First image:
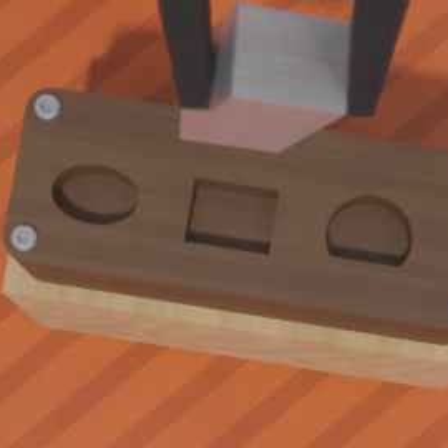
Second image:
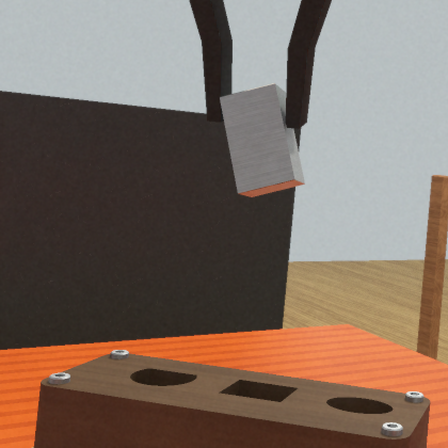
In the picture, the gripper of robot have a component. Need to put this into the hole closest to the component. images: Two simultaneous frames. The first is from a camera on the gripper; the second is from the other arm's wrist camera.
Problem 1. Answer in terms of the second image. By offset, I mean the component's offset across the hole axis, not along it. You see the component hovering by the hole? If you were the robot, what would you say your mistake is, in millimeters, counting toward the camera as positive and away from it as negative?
+1.3 mm
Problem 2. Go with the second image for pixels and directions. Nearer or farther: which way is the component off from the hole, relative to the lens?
Nearer
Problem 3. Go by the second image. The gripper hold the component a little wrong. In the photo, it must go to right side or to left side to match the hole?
Right side
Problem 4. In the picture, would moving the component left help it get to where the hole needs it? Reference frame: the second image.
No
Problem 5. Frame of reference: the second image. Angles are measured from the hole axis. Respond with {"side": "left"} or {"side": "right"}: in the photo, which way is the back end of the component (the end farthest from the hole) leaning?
{"side": "left"}
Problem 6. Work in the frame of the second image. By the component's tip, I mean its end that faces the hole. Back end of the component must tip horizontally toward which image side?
Right
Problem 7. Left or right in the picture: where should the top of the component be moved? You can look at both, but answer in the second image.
Right
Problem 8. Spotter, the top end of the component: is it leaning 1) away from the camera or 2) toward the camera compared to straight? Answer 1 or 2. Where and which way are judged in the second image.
1
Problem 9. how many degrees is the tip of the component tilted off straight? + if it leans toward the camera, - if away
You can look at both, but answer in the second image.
+12°
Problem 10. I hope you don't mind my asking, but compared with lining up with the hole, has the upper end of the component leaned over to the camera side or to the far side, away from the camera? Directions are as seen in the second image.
Far side
